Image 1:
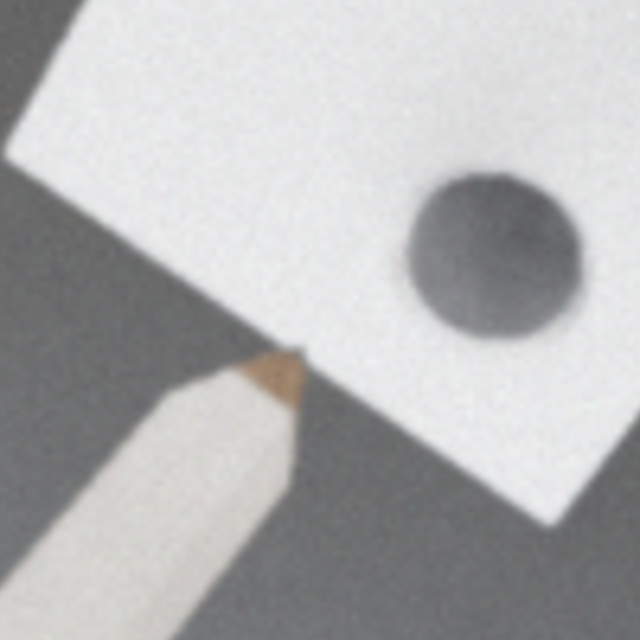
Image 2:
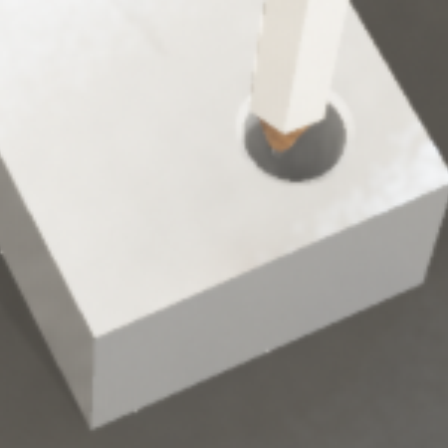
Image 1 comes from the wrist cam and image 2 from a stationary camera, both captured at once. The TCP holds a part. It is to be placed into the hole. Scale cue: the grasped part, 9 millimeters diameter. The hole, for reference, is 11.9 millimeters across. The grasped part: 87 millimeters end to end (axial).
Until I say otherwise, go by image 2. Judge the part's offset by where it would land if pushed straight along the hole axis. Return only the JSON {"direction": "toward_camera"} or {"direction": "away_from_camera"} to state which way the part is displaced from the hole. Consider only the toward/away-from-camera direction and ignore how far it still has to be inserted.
{"direction": "toward_camera"}
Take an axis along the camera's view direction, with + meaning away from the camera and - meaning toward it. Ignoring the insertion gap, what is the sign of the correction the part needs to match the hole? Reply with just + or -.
+
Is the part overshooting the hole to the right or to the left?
left
